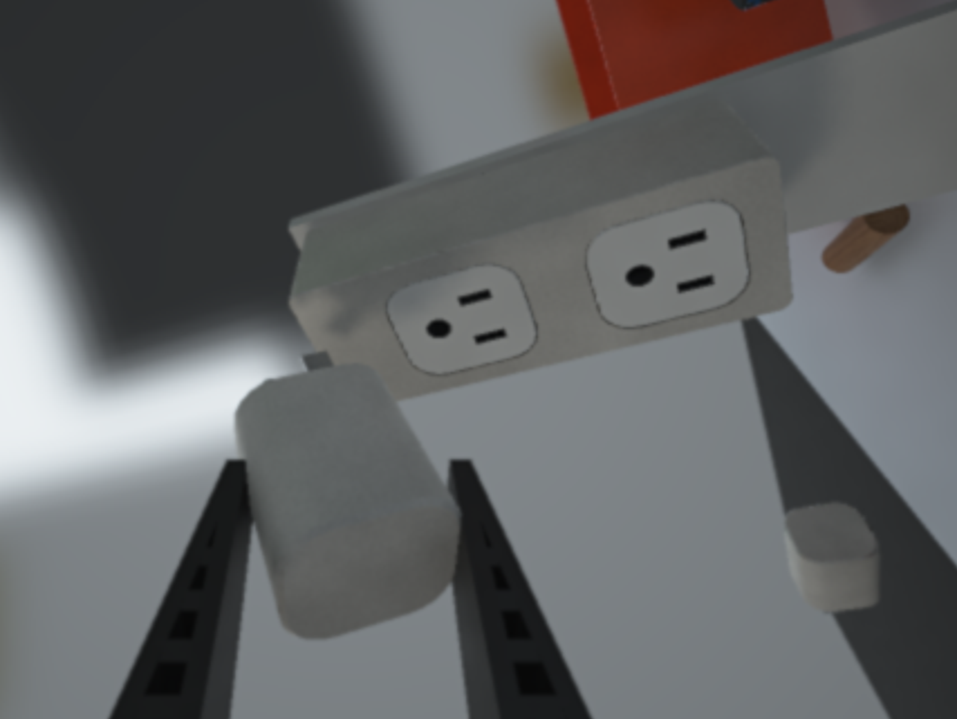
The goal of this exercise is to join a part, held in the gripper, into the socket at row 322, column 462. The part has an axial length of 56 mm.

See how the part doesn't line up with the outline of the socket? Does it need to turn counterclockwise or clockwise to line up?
counterclockwise
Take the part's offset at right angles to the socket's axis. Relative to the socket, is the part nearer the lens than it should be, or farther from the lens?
Farther
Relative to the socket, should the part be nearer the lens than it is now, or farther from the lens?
Nearer
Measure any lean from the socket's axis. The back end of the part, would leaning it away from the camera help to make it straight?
Yes
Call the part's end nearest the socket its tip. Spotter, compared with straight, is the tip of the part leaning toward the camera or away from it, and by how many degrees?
Away from the camera, 6°
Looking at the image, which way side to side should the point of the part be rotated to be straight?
Right
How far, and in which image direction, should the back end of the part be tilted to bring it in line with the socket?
23° to the left
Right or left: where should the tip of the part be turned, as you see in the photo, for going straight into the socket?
right
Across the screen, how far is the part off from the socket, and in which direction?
40 mm to the left
